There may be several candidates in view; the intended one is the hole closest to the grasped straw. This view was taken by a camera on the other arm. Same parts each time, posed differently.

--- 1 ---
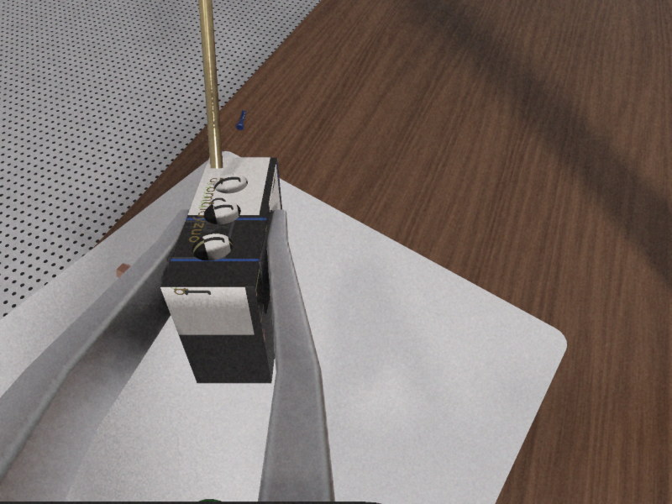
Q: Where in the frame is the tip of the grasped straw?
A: (216, 168)
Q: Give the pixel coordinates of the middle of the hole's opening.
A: (230, 183)
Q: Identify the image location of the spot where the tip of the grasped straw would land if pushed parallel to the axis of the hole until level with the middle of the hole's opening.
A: (219, 180)
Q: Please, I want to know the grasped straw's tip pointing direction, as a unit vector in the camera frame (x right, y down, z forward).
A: [0.01, 0.97, 0.25]

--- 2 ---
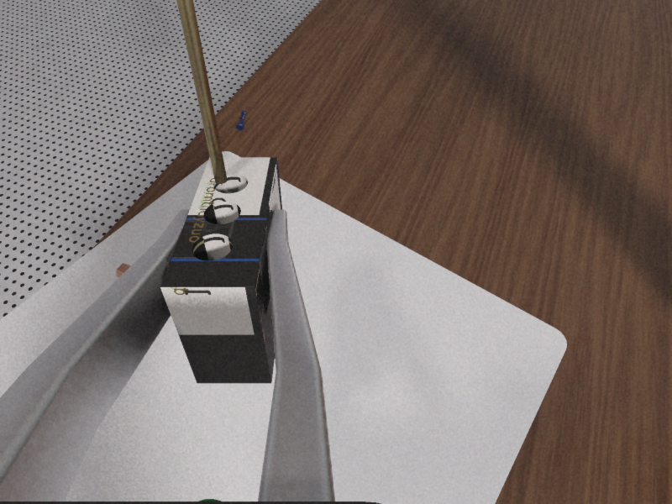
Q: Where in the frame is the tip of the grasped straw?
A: (221, 180)
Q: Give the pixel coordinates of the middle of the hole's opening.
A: (230, 183)
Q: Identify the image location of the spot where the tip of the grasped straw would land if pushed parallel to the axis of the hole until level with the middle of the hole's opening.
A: (221, 180)
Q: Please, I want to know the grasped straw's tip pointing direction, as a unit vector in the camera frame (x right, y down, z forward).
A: [0.00, 0.73, 0.68]

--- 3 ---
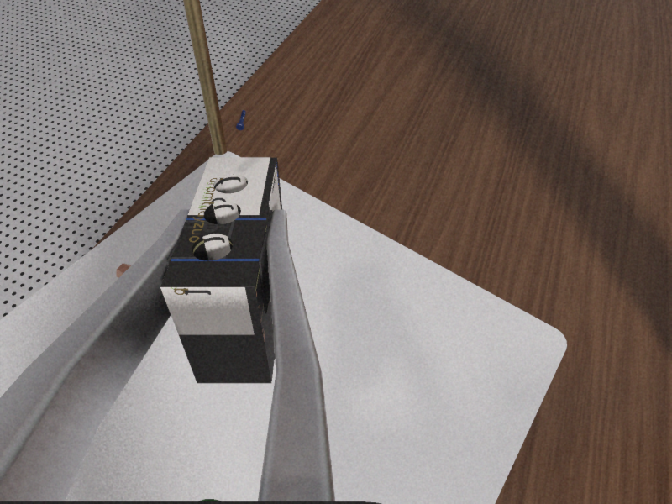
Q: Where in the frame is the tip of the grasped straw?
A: (220, 151)
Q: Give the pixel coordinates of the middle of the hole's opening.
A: (230, 183)
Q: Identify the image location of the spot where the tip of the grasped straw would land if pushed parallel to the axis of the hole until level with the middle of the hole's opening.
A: (226, 182)
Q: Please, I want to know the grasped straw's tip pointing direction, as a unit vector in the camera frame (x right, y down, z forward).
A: [0.00, 0.73, 0.68]

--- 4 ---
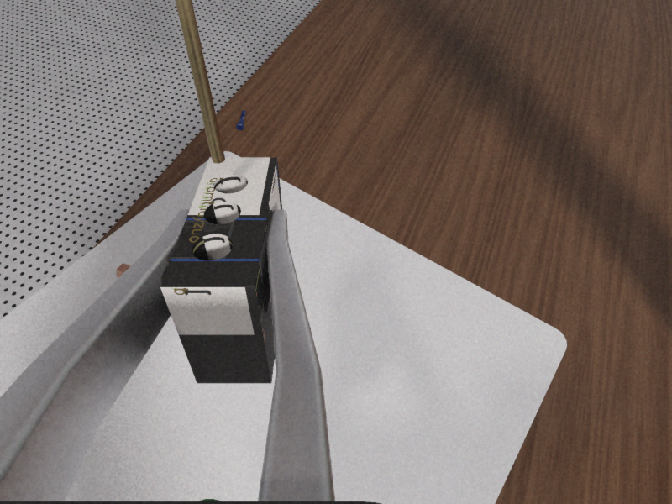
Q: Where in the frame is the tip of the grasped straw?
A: (218, 160)
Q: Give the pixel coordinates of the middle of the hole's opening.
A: (230, 183)
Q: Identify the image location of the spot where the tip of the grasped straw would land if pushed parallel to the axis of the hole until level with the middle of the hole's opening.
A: (223, 185)
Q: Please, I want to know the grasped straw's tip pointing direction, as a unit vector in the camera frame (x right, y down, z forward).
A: [0.03, 0.76, 0.65]

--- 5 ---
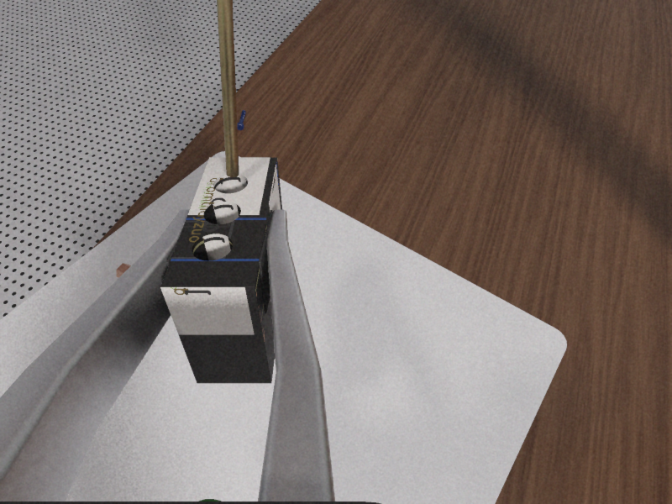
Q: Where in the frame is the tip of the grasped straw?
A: (232, 174)
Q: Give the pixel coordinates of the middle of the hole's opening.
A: (230, 183)
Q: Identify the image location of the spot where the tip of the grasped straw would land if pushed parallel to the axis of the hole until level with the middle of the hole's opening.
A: (234, 184)
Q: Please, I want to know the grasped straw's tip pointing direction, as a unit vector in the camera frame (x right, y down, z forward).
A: [-0.09, 0.79, 0.61]
